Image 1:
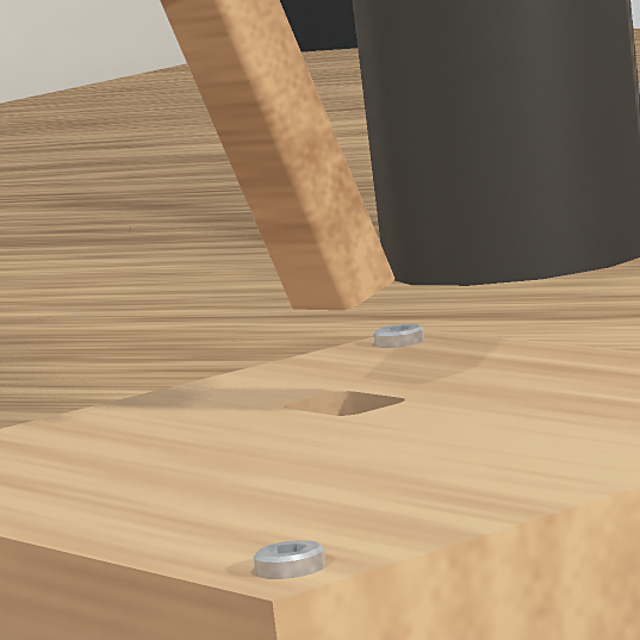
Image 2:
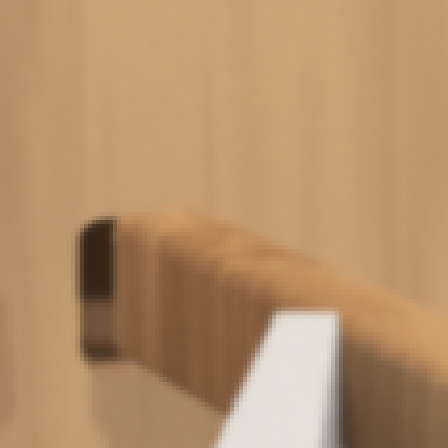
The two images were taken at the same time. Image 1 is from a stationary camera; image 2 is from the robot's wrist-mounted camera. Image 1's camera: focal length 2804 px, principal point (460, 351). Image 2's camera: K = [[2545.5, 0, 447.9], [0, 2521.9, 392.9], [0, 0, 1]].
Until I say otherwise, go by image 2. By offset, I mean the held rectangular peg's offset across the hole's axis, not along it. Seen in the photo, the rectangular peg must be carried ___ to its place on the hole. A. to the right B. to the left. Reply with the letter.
B
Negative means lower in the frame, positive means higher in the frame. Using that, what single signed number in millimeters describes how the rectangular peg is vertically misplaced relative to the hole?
+2.6 mm
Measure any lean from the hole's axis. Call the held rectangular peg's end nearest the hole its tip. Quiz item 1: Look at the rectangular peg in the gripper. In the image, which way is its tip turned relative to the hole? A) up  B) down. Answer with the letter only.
A
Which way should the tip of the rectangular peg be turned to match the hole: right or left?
Right
